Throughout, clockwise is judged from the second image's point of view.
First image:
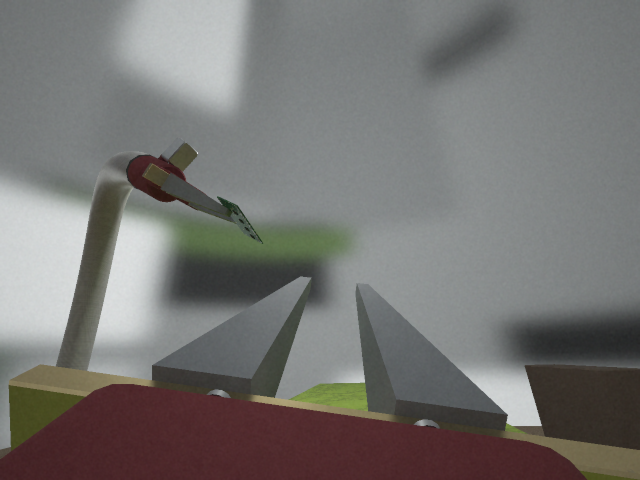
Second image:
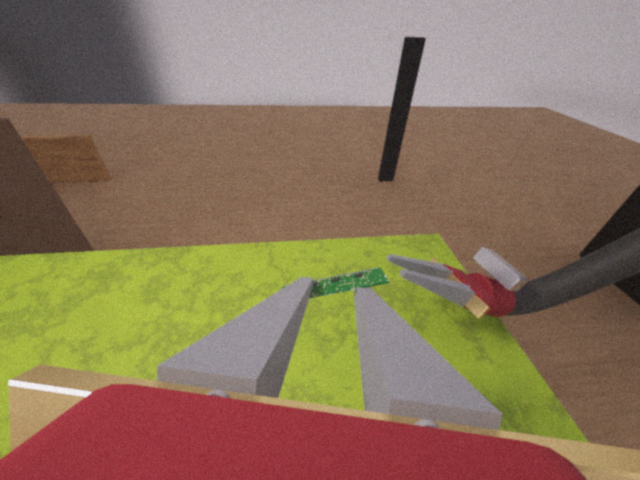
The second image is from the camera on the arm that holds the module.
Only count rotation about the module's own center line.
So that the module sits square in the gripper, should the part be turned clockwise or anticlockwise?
Clockwise

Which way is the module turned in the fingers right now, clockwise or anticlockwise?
Anticlockwise
